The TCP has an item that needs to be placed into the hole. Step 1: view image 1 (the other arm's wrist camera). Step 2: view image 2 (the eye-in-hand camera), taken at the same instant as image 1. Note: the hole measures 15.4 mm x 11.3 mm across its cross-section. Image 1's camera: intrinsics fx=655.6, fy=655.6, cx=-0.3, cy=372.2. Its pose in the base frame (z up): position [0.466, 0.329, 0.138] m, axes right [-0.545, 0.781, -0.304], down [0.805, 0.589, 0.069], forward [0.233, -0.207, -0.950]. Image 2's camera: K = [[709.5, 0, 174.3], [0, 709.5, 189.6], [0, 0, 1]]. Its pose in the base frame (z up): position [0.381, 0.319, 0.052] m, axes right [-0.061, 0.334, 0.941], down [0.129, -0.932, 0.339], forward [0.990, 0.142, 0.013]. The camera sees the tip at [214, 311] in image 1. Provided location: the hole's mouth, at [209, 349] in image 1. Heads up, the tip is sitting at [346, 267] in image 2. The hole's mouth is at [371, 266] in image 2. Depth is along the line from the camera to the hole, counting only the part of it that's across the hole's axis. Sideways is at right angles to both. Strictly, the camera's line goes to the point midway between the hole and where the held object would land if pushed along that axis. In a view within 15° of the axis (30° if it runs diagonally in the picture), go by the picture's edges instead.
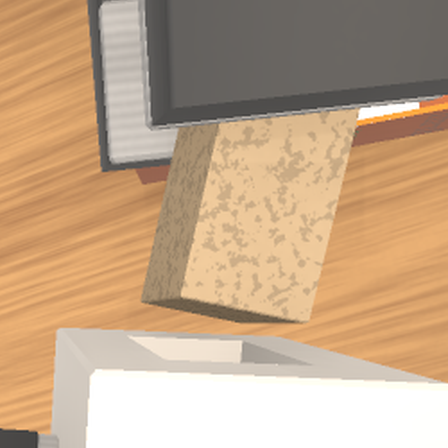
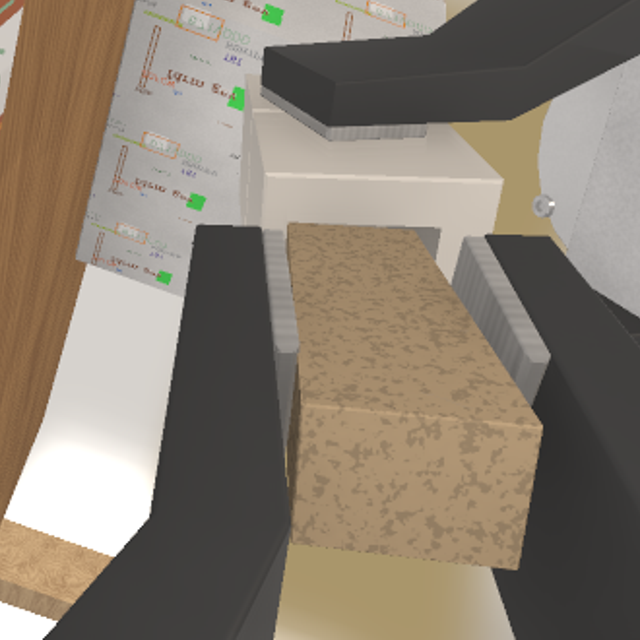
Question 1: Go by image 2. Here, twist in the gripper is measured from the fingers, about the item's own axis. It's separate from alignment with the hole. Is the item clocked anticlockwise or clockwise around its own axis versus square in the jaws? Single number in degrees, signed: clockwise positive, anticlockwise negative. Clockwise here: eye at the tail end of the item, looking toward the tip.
0.4
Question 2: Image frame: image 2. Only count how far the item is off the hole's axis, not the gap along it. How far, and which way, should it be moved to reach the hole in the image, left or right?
2.9 mm right
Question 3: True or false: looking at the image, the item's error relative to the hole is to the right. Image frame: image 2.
False
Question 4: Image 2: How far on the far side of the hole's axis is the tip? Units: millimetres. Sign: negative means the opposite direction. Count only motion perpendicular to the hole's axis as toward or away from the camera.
-2.8
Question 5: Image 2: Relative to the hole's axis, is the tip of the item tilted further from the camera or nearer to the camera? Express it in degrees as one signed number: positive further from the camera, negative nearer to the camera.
10.6
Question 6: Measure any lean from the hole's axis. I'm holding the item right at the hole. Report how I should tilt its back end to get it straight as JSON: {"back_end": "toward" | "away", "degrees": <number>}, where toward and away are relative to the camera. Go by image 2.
{"back_end": "away", "degrees": 10.6}
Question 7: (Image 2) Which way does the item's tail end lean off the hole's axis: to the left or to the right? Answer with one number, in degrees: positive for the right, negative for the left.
-0.8
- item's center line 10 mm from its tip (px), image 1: [239, 201]
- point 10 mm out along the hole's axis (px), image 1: [220, 229]
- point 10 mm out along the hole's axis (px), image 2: [390, 310]
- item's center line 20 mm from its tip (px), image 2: [367, 341]
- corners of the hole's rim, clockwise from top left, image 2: [313, 223], [441, 227], [427, 307], [305, 302]
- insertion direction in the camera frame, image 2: [0.05, -0.39, 0.92]
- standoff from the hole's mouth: 2.9 mm
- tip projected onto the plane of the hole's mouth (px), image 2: [342, 255]
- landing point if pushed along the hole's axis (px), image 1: [211, 344]
